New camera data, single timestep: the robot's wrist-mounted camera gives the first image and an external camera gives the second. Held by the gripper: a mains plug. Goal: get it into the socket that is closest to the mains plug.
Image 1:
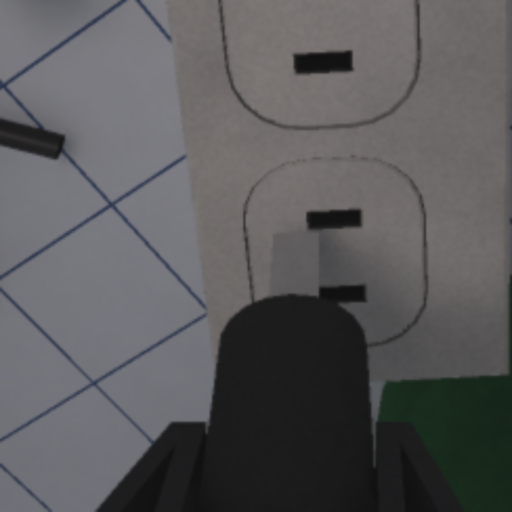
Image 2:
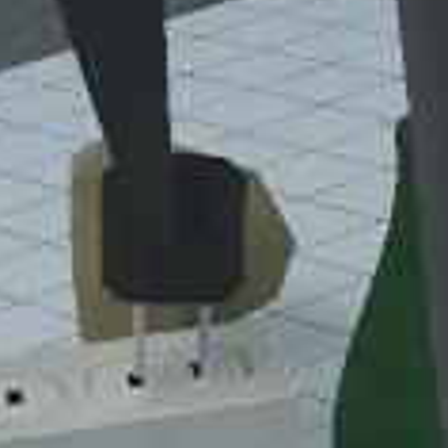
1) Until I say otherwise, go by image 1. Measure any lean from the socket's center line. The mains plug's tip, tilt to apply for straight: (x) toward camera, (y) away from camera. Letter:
y
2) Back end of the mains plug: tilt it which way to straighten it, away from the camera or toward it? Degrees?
Toward the camera, 7.3°
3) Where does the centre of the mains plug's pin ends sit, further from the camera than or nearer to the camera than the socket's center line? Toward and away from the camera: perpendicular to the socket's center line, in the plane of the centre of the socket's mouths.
further
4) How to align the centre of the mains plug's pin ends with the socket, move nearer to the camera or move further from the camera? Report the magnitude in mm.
1 mm nearer
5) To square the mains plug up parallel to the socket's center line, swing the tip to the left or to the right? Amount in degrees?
1.9° right
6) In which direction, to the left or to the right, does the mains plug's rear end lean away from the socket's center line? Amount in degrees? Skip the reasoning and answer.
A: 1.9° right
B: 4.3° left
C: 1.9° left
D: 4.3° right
A
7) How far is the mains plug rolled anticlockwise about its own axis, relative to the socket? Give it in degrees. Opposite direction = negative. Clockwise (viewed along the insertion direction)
-3.1
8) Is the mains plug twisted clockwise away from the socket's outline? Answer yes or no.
Yes
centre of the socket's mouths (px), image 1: (337, 257)
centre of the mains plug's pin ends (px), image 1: (297, 270)
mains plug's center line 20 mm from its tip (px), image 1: (293, 388)
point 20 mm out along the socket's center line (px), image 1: (335, 355)
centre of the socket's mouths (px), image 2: (167, 374)
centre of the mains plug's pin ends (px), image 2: (170, 373)
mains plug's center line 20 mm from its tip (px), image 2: (172, 274)
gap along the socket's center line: 2 mm
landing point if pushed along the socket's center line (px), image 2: (172, 384)
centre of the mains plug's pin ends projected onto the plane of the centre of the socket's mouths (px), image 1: (298, 260)
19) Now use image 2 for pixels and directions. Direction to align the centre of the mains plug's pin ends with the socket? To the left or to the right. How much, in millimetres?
1 mm left
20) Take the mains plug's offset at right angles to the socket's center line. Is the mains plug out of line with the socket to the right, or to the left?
right
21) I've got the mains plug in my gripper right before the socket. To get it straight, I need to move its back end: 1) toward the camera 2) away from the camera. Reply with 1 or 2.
1
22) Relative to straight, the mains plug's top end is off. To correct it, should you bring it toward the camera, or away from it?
toward
